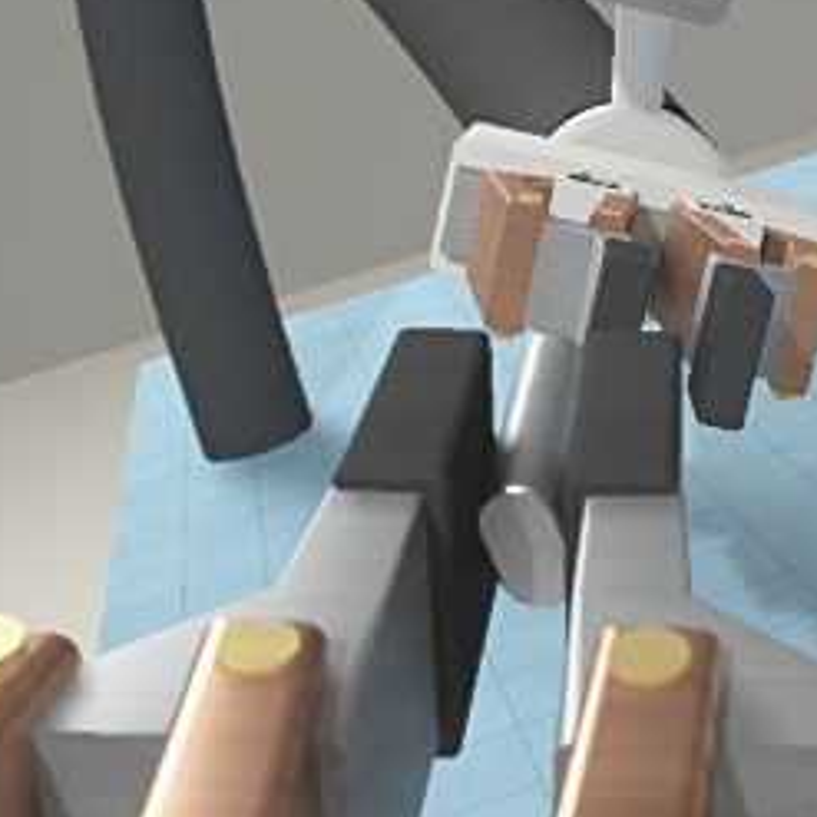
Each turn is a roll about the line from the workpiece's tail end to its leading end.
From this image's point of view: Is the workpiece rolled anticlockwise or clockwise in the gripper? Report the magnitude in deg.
20° anticlockwise

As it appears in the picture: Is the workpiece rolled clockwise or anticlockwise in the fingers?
Anticlockwise

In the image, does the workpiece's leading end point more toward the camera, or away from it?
Away
